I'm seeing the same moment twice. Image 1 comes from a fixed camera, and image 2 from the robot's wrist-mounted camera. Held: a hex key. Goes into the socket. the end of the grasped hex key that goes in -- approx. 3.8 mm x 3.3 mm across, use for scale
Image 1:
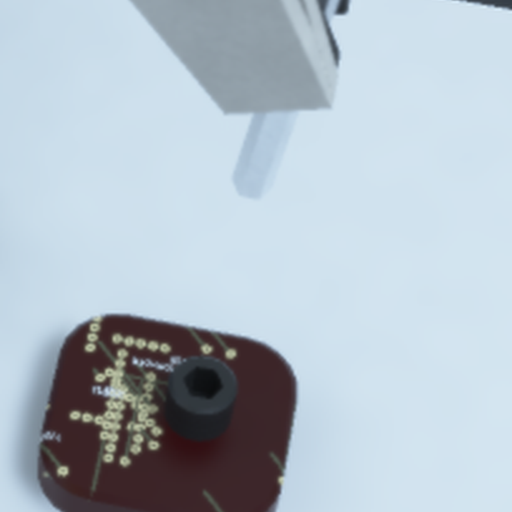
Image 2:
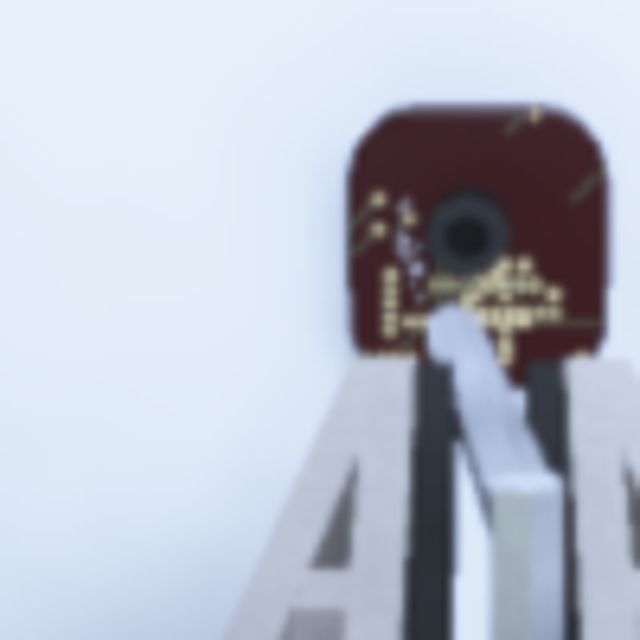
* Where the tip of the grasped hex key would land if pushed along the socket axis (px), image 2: [464, 224]
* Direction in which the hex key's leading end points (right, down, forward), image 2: [-0.09, -0.17, 0.98]
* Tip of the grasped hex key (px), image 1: [251, 183]
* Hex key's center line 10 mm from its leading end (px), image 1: [270, 129]
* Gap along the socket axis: 35 mm
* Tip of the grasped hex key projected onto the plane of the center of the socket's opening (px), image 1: [214, 383]
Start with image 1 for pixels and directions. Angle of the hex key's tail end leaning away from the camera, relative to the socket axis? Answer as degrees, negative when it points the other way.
-6
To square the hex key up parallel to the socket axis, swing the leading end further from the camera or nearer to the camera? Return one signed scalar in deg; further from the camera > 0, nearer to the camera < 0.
-6
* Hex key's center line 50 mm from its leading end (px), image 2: [525, 520]
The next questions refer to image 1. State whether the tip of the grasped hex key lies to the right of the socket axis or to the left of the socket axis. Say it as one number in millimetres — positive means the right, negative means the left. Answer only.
1
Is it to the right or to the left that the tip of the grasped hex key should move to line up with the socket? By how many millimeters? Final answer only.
Left, 1 mm
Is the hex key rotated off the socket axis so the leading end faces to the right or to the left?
Left
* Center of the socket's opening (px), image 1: [203, 382]
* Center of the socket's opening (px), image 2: [466, 237]
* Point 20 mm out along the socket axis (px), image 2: [460, 294]
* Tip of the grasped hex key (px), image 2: [452, 329]
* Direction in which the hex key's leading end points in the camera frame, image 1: [-0.07, 0.48, 0.87]
